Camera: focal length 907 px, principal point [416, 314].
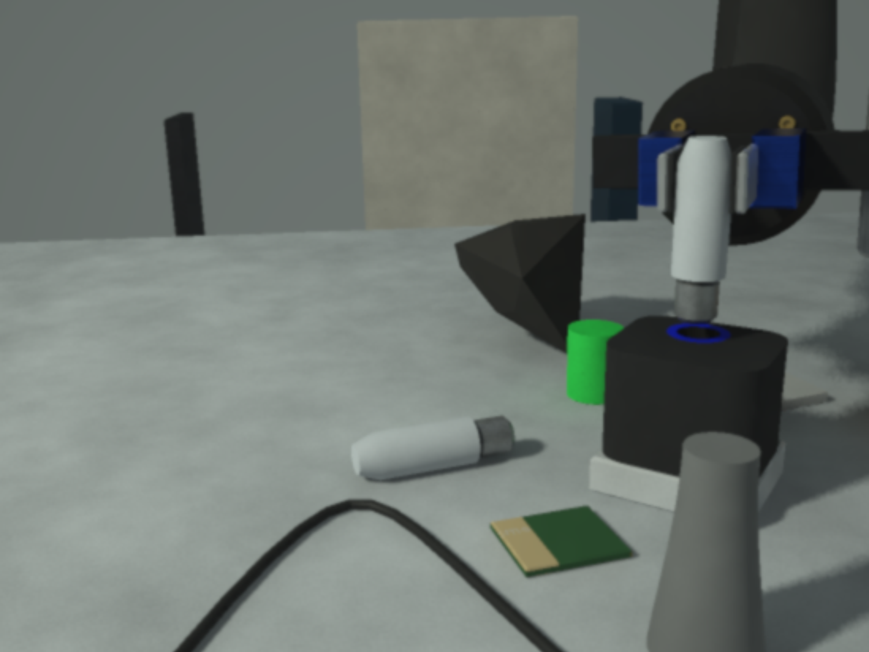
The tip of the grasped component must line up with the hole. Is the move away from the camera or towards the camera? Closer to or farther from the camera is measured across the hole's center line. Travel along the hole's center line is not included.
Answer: away
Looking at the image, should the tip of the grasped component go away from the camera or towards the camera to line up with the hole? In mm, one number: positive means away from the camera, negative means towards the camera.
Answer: 7
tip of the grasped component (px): [695, 320]
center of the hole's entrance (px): [698, 332]
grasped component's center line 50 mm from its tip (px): [706, 152]
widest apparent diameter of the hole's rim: 44 px
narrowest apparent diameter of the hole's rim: 13 px
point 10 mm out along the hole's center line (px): [700, 301]
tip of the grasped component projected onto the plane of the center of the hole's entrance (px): [693, 339]
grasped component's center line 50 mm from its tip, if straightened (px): [706, 152]
